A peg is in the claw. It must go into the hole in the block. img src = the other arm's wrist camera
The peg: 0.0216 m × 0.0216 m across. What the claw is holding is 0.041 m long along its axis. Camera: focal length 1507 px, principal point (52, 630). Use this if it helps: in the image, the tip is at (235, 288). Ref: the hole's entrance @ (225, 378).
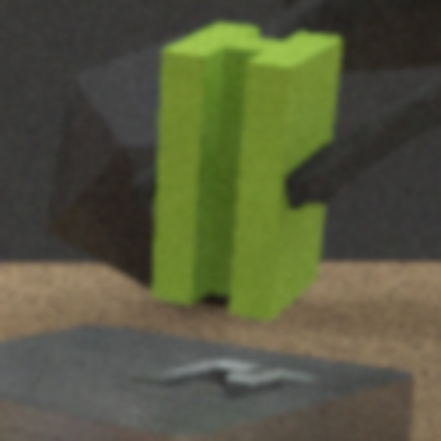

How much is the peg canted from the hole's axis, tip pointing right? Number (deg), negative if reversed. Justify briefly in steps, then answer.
Tip at (235, 288)
30 mm back along its center line: (248, 112)
If it were straight, that would be at (239, 106)
The difference has a component of 8.8 px right
At about 6.11 px/mm, that's 8.8 / 6.11 = 1.4 mm
Its rear end leans asin(1.4 / 30) = 3° that way, so its tip points left
Final answer: -3
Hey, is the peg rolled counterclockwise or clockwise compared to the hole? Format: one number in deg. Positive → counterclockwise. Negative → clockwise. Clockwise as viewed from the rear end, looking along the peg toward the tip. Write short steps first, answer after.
Across its tip, its midline runs from (179, 277) to (294, 300)
Matched to the hole, that would run from (189, 272) to (284, 305)
So it's rolled about 17° counterclockwise
Final answer: 17
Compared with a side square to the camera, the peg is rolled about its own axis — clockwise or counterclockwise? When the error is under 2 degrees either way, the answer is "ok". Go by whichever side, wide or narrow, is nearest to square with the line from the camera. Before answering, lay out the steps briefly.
Across its tip, its midline runs from (179, 277) to (294, 300)
Square to the camera, that would run from (173, 285) to (298, 291)
So it's rolled about 22° clockwise
Final answer: Clockwise
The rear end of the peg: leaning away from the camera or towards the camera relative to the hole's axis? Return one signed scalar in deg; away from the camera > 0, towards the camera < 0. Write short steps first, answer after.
If it were straight, the peg would be seen about 82° from end-on
It's seen about 69° from end-on
Its rear end leans 82 - 69 = 13° towards the camera, so its tip points away from the camera
Final answer: -13
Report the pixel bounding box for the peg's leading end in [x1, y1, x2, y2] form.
[152, 260, 316, 318]
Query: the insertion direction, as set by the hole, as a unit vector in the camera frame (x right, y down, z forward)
[0.02, 0.93, 0.36]
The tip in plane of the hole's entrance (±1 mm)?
No
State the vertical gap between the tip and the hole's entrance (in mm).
14.5 mm
